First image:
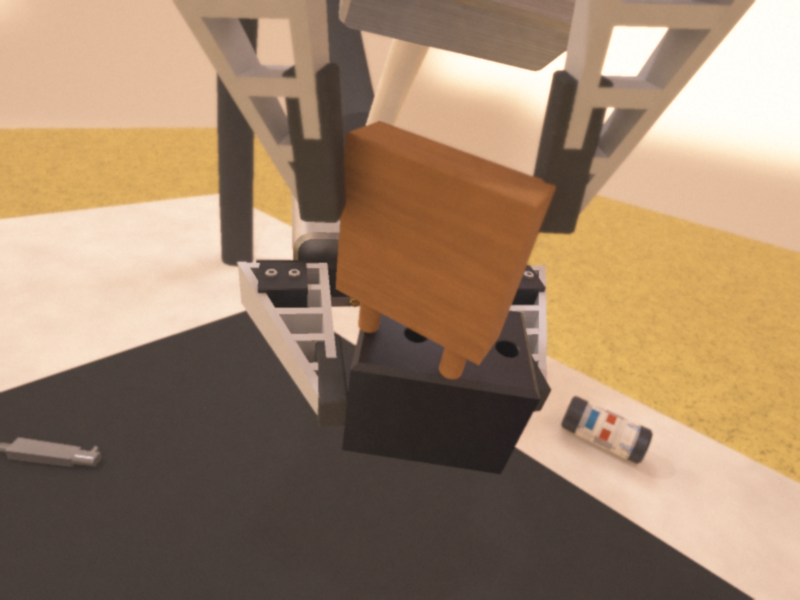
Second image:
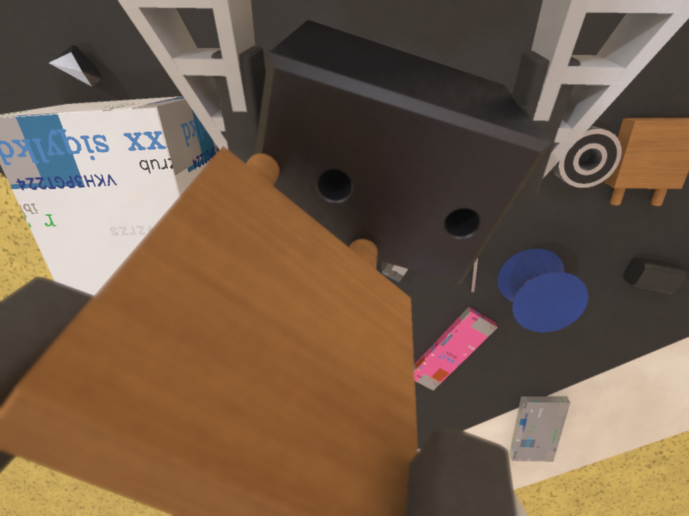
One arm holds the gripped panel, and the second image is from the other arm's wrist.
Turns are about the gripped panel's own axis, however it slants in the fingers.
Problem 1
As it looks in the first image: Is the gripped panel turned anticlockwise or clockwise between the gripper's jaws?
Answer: Clockwise
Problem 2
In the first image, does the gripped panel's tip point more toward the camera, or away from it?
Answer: Away
